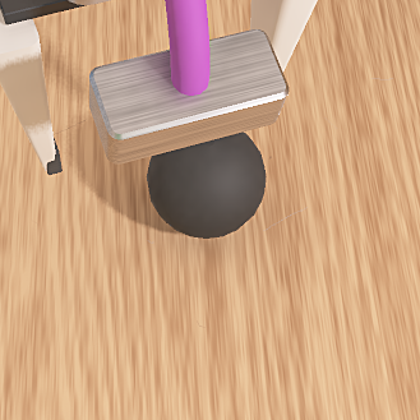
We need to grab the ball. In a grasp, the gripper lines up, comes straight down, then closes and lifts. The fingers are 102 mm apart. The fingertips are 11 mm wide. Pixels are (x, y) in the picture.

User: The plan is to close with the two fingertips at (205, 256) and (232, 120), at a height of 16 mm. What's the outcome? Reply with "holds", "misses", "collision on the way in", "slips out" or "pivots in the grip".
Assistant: holds
